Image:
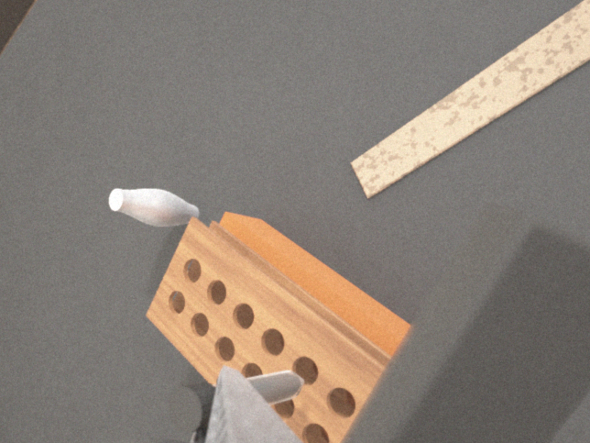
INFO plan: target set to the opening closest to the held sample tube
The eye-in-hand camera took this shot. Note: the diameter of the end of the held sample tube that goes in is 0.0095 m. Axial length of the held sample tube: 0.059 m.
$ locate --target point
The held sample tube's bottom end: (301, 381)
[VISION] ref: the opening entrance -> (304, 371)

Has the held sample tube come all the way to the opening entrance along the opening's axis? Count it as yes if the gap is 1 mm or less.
No
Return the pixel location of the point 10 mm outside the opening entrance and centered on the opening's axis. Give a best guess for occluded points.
(291, 374)
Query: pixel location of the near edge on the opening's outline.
(317, 367)
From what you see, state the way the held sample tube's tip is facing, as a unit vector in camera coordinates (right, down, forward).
[0.64, 0.01, 0.77]
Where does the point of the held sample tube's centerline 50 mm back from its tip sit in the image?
(208, 404)
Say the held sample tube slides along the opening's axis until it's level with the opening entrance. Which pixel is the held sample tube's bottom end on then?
(318, 376)
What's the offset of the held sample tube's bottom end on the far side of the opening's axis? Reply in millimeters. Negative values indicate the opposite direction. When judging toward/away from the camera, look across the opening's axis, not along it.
-5.1
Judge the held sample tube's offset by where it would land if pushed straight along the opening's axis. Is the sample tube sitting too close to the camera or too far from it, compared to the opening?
Too close
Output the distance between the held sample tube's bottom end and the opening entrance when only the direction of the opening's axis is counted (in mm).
12.9 mm
